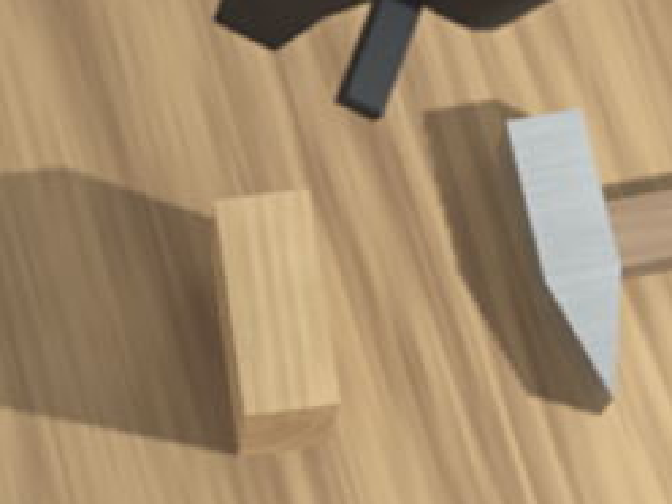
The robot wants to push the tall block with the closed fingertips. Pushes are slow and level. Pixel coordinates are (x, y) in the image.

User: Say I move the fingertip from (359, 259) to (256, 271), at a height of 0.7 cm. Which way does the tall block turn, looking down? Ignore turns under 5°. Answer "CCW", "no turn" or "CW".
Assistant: CCW
